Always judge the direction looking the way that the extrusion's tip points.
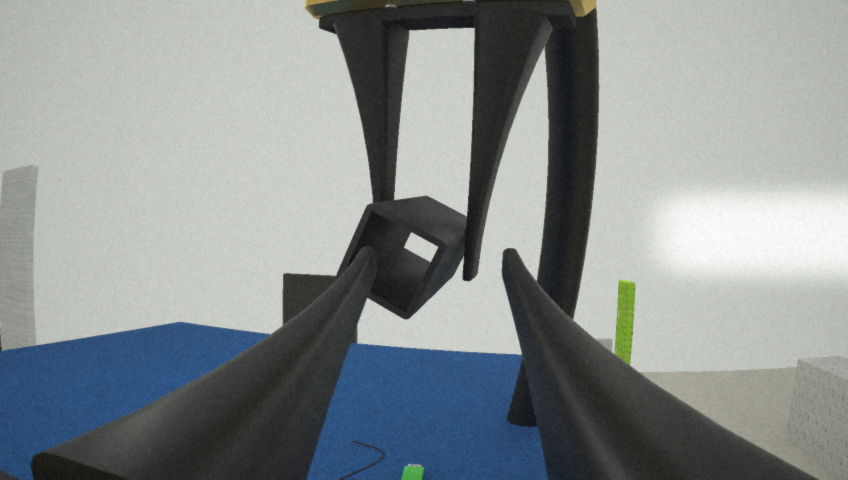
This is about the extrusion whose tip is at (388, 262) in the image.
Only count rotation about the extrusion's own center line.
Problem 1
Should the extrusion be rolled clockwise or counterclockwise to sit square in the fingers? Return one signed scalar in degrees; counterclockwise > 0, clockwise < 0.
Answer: -22
